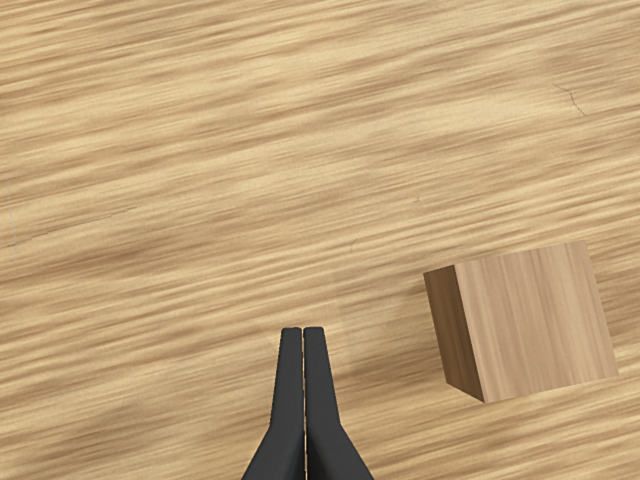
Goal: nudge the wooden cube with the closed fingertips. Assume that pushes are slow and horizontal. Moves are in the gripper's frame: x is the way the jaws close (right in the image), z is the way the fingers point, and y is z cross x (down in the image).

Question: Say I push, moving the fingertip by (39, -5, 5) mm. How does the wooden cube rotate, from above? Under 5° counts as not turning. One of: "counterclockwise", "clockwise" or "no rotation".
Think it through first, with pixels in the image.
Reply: The push goes from (303, 360) to (462, 324).
In the image, it goes mostly right.
The center of mass is at (509, 318).
The push's line passes through the center of mass.
Pushing right, through the center of mass, slides it with almost no turn.
Answer: no rotation
